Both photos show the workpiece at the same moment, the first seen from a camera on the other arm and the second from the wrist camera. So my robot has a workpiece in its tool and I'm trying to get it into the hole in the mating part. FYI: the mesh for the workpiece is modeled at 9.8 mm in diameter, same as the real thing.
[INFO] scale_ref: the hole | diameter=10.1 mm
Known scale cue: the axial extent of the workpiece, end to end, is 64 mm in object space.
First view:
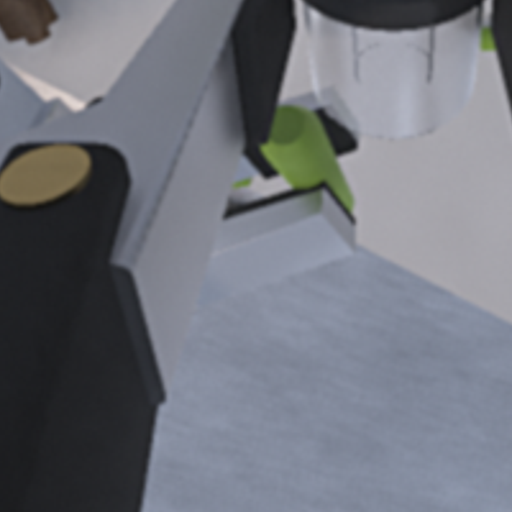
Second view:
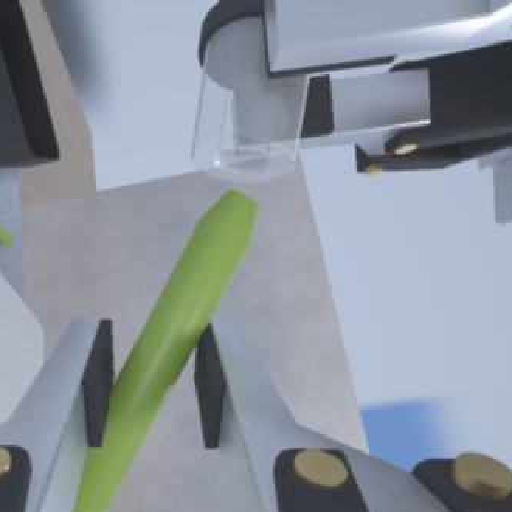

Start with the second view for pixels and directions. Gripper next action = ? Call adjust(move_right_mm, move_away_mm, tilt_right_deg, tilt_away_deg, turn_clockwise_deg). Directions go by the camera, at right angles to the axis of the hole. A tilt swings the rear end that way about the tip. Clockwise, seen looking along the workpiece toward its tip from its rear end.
adjust(-1.1, 15.9, 20, 1, 0)
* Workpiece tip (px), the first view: [284, 124]
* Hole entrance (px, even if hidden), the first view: [393, 73]
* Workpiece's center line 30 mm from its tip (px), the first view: [312, 170]
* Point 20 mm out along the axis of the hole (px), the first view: [393, 159]
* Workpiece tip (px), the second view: [242, 200]
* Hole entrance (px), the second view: [241, 163]
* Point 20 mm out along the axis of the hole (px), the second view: [226, 261]
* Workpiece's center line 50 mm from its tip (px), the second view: [108, 451]
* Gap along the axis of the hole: 12.6 mm
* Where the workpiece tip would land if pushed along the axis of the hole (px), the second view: [254, 122]
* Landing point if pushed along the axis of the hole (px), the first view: [273, 67]
